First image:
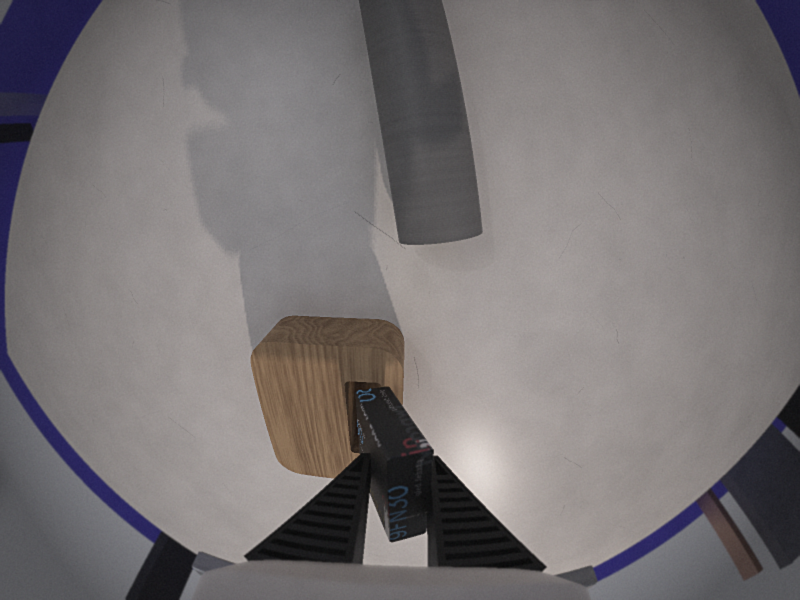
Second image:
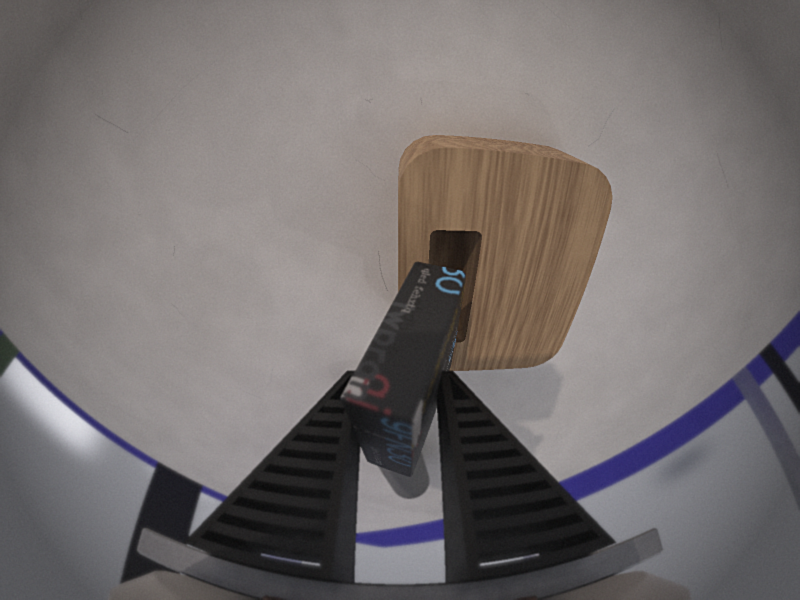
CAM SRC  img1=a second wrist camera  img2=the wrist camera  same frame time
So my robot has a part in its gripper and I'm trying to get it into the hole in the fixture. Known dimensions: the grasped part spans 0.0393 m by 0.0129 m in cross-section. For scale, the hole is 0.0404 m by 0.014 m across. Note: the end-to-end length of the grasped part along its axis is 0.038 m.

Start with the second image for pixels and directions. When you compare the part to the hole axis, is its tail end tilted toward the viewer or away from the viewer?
away

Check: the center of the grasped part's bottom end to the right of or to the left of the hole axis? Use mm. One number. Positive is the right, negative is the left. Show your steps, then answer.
Leading end at [435, 321], hole at [450, 293]
Gap along the axis ≈ 9.2 mm
Pushed straight in, it lands at [432, 301]
Its miss has a component of 18.8 px to the left
Scale that way ≈ 3.37 px/mm
Offset = 18.8 / 3.37 = 5.6 mm
Answer: -5.6
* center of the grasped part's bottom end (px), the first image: [374, 432]
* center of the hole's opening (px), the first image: [364, 421]
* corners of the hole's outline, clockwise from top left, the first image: [344, 380], [381, 382], [382, 454], [351, 452]
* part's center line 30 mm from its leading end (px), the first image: [400, 485]
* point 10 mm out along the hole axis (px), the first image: [361, 438]
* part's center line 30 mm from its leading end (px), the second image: [396, 417]
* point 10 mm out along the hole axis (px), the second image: [455, 315]
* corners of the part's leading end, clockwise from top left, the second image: [413, 260], [467, 271], [450, 366], [412, 356]
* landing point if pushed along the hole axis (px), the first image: [376, 417]
